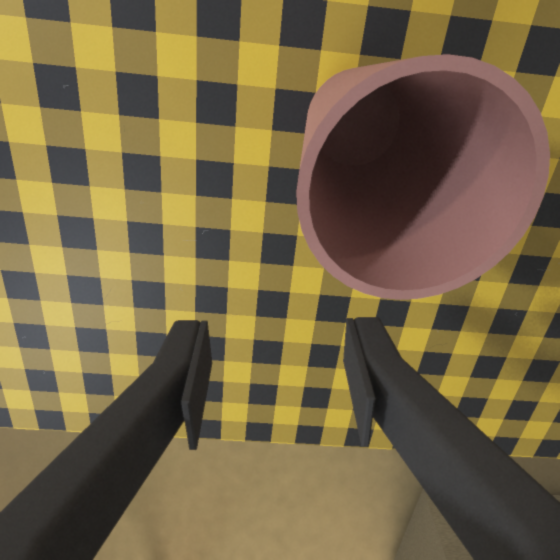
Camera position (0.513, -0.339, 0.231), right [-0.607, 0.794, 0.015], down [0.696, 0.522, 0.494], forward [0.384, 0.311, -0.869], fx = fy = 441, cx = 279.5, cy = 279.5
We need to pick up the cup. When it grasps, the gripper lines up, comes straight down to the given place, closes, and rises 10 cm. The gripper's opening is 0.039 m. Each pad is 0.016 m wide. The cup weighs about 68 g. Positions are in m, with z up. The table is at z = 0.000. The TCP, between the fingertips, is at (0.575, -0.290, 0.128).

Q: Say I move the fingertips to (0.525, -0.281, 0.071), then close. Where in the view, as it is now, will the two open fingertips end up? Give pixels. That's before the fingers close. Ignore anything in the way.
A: (326, 169) and (433, 168)

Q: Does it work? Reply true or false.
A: false
